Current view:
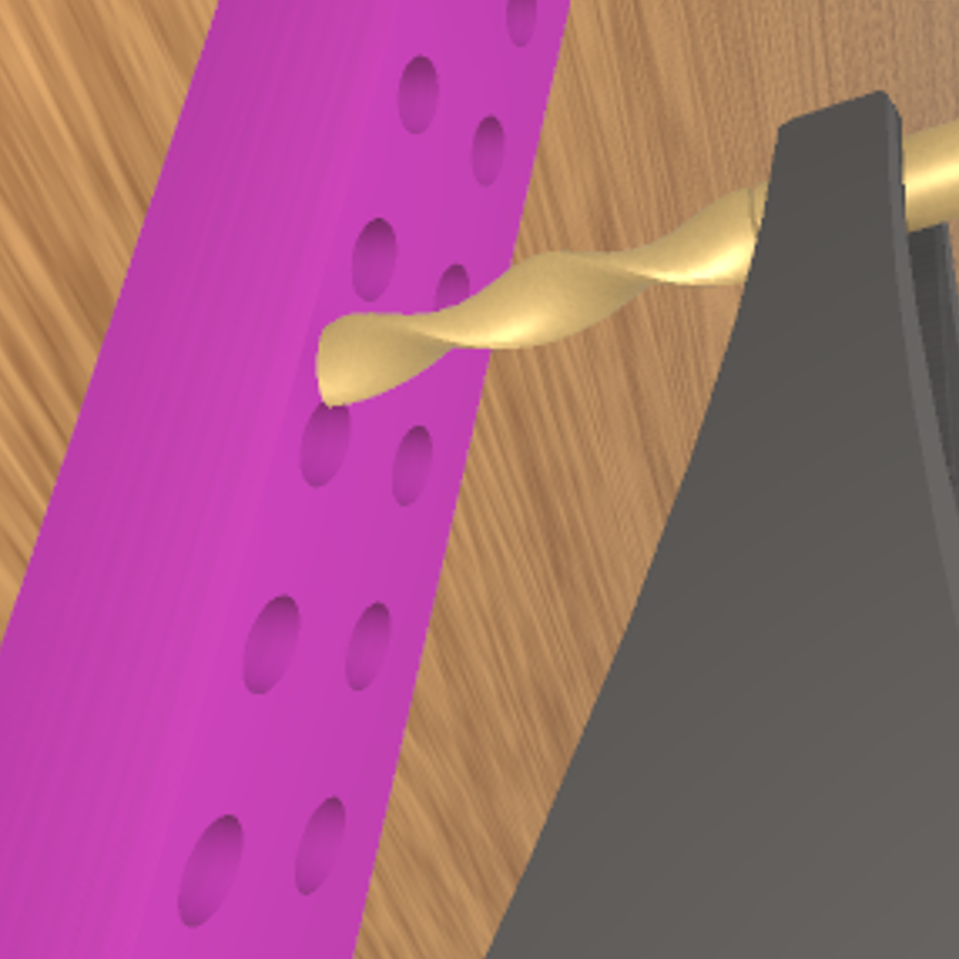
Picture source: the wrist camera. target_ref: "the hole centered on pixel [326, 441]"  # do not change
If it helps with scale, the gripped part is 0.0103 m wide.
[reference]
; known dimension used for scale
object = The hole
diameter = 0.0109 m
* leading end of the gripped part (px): [329, 365]
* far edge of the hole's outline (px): [349, 443]
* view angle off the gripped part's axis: 56 degrees
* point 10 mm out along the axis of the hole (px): [399, 450]
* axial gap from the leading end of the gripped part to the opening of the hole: 3 mm
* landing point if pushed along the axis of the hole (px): [304, 362]
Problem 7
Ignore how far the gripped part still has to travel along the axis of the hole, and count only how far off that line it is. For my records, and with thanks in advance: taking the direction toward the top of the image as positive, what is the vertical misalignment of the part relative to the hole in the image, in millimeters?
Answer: +9 mm
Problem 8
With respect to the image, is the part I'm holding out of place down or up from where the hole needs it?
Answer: up
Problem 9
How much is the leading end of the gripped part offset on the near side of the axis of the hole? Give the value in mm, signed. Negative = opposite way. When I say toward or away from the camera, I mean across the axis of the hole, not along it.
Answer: 8
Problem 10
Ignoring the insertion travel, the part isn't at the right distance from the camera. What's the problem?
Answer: It's too close to the camera.
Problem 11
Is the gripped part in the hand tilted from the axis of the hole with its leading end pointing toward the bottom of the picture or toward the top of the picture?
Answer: down
